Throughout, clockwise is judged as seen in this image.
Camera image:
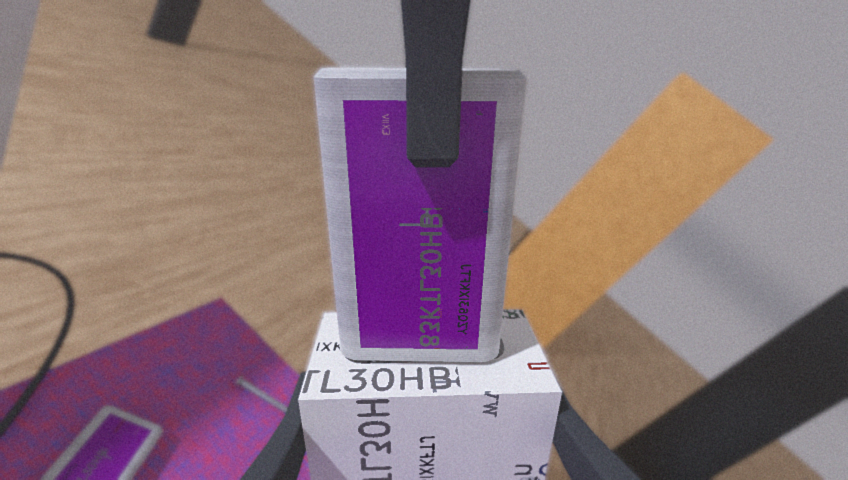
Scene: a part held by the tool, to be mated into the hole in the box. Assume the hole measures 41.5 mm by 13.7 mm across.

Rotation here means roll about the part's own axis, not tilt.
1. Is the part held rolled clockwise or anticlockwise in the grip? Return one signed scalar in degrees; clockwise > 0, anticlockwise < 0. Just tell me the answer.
4
